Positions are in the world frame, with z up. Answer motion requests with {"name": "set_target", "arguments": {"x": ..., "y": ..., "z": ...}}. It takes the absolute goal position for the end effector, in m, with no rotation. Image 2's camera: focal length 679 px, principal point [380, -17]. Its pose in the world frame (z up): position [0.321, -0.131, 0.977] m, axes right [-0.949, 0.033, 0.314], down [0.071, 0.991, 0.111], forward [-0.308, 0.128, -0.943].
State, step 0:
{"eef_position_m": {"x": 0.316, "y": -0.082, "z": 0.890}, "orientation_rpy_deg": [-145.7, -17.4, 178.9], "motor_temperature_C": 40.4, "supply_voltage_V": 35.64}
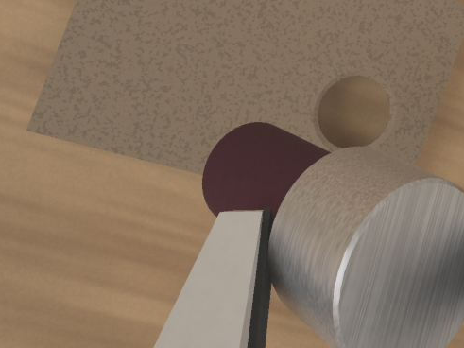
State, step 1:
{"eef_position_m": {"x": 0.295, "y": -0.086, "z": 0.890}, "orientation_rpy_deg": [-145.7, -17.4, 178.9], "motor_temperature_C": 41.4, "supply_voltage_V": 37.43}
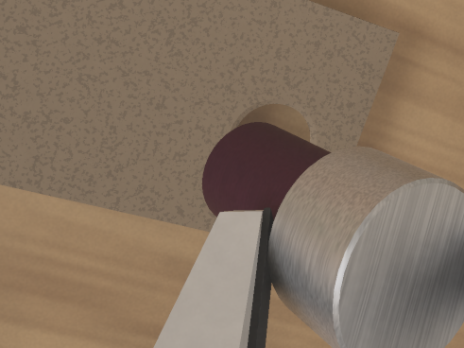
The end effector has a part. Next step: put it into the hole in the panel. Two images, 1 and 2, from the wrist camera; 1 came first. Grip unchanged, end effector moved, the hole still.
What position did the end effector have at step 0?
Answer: {"x": 0.316, "y": -0.082, "z": 0.890}
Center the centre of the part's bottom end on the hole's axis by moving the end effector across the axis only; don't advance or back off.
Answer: {"name": "set_target", "arguments": {"x": 0.284, "y": -0.075, "z": 0.890}}
